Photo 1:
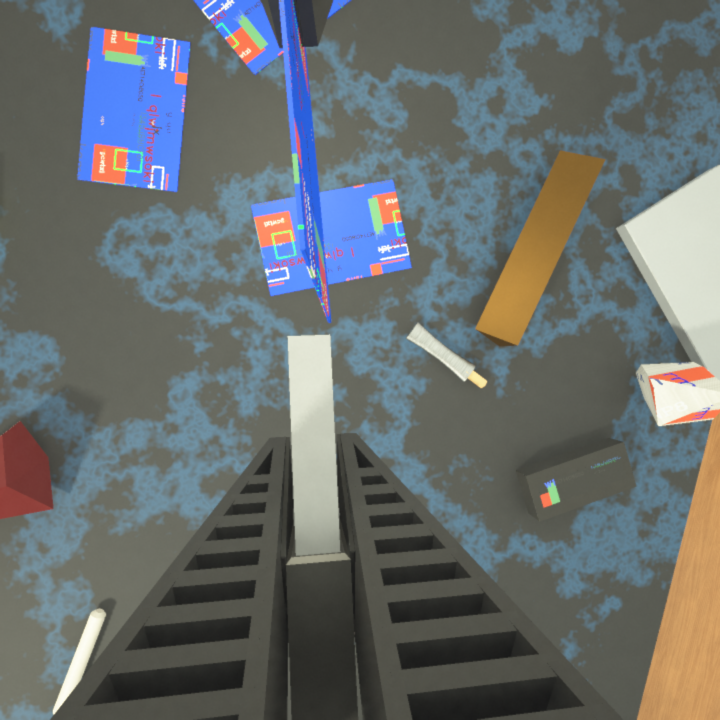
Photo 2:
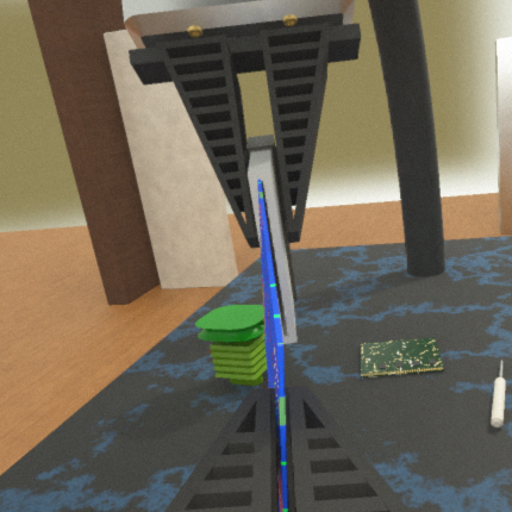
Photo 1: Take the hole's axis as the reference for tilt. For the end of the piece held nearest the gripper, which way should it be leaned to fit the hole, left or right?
right

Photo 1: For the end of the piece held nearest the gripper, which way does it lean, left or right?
left

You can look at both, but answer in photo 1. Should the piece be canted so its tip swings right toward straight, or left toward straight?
Left

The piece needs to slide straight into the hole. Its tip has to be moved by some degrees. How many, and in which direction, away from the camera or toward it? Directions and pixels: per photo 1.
3 degrees, away from the camera.

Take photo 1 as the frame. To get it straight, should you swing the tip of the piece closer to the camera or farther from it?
farther

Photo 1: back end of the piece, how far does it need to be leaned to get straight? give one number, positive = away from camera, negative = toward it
-3°

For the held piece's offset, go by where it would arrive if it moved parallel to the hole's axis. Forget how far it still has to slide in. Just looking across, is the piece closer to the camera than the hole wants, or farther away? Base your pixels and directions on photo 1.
closer

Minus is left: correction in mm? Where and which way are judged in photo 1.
-2.8 mm

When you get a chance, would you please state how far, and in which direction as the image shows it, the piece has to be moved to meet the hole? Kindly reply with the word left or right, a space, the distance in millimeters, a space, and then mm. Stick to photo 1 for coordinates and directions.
left 2.8 mm

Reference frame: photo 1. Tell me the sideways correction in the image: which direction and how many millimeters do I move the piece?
Left, 2.8 mm
